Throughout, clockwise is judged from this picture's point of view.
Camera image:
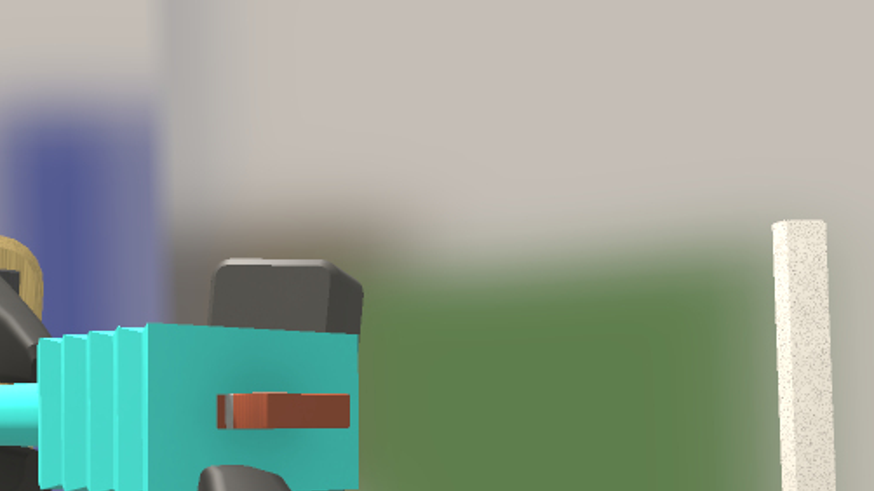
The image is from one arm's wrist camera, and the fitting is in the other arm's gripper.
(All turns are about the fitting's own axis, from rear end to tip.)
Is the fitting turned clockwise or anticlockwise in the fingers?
Anticlockwise
